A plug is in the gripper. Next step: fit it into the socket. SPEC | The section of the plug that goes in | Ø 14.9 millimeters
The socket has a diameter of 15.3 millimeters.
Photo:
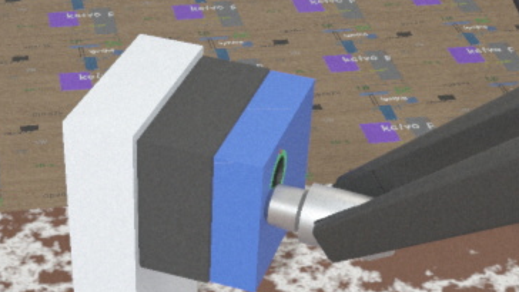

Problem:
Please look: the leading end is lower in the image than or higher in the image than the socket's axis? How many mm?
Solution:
9 mm lower
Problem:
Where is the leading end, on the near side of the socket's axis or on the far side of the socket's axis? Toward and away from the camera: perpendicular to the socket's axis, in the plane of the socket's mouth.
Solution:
Near side
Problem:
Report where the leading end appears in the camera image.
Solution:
(268, 203)
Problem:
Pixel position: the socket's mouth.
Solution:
(277, 177)
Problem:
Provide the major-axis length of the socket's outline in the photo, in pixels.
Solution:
44
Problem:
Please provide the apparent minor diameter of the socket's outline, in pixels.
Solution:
9
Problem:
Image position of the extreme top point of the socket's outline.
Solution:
(282, 155)
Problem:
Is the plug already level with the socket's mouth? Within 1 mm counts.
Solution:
Yes
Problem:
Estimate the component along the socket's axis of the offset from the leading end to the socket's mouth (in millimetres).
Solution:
0
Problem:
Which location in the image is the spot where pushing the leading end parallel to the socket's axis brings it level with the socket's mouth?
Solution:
(267, 202)
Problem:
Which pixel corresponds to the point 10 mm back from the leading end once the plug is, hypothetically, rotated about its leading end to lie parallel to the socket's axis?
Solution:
(296, 209)
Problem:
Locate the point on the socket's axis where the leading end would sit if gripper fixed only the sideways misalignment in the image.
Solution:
(278, 177)
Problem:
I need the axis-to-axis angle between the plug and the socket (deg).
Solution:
1.9
